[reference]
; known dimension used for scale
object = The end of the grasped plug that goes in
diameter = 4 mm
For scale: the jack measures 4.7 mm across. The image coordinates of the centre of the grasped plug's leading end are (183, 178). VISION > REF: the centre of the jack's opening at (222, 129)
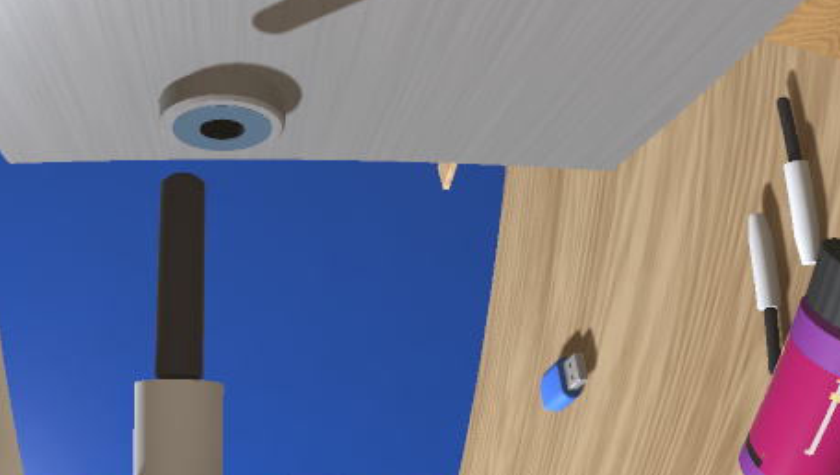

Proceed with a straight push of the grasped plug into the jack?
Not yet. Move the grasped plug 4 mm right and 8 mm away from the camera. Then push it straight in.
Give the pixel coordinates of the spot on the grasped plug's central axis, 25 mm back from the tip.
(178, 469)
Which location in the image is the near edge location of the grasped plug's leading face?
(183, 172)
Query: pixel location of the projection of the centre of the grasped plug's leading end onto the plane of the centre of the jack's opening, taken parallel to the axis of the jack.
(186, 90)
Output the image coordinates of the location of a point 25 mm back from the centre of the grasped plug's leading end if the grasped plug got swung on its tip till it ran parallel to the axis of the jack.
(178, 469)
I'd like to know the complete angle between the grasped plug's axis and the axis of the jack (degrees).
0.0 deg
